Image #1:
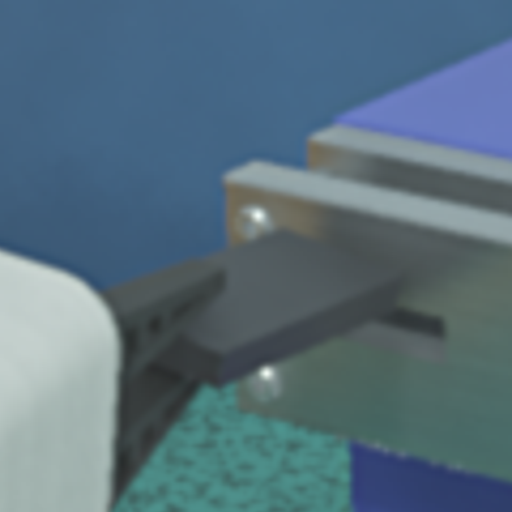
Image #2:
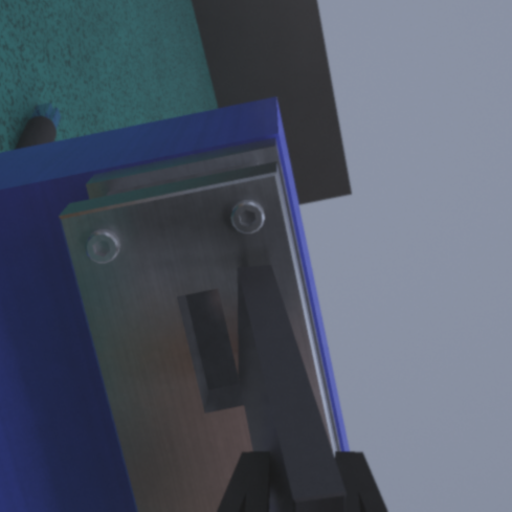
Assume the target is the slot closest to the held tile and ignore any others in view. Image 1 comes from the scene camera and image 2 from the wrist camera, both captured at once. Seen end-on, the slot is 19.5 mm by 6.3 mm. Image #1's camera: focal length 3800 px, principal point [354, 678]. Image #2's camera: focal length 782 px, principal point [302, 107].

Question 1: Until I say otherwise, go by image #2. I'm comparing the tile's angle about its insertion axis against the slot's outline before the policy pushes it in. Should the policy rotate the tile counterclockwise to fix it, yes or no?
Yes.

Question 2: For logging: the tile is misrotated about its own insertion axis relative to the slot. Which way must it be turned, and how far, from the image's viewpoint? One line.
counterclockwise 11.2 degrees

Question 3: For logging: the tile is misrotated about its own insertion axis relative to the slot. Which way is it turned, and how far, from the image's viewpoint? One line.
clockwise 11.2 degrees

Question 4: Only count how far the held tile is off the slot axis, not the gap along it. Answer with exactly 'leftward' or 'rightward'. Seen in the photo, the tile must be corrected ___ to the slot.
leftward

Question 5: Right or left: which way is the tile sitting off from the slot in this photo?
right

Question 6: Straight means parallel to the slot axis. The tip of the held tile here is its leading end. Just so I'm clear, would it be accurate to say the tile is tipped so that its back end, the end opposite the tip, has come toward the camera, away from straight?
No

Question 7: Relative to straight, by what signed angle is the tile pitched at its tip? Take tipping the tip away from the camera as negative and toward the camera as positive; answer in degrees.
+6.1°

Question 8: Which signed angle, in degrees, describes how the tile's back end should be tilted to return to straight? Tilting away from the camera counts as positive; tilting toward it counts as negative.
-6.1°

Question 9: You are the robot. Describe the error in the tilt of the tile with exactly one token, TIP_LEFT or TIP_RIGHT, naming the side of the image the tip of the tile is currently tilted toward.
TIP_LEFT

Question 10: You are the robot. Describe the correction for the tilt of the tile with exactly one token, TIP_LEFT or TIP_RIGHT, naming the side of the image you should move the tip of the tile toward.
TIP_RIGHT

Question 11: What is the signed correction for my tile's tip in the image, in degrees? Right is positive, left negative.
9.5°

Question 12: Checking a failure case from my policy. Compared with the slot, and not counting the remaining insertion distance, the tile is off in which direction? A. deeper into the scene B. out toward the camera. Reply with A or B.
B

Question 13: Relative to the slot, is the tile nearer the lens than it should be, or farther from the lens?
Nearer
